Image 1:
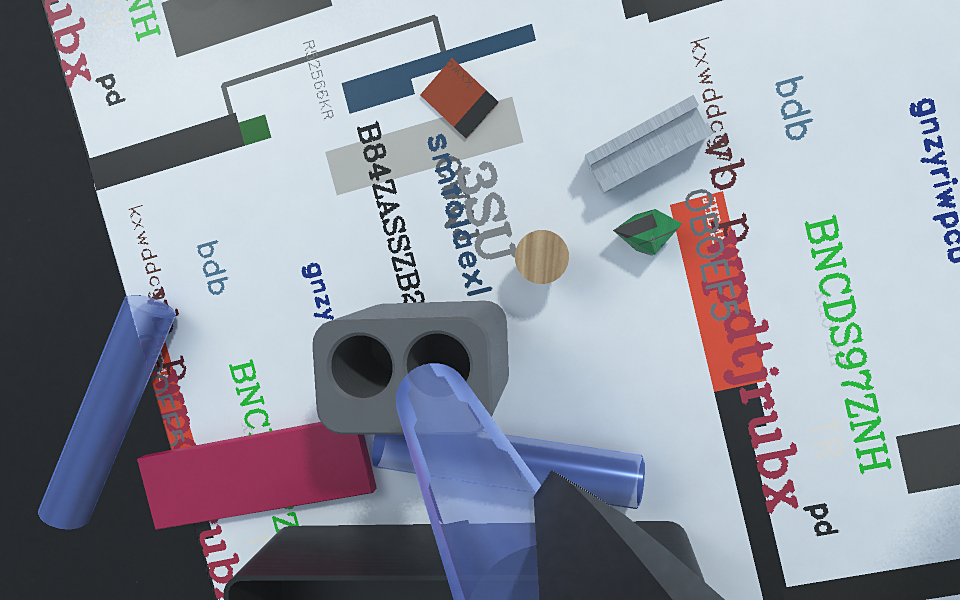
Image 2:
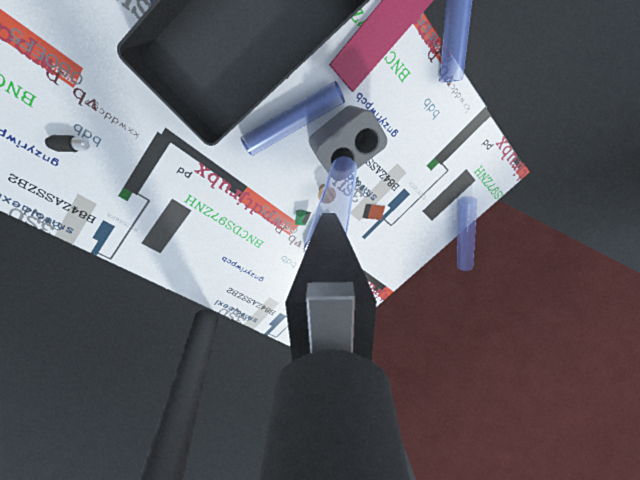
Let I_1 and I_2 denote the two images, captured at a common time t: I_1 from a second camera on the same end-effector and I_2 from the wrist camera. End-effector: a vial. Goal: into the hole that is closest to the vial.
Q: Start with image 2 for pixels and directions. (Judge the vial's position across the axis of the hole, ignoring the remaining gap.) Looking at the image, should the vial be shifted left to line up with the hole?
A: No
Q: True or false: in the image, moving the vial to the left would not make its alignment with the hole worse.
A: False
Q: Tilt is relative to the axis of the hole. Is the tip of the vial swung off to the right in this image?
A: Yes.
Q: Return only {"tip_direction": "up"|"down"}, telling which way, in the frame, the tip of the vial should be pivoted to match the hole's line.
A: {"tip_direction": "down"}
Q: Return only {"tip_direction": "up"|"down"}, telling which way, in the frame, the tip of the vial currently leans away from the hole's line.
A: {"tip_direction": "up"}
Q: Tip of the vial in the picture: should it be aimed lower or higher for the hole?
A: lower
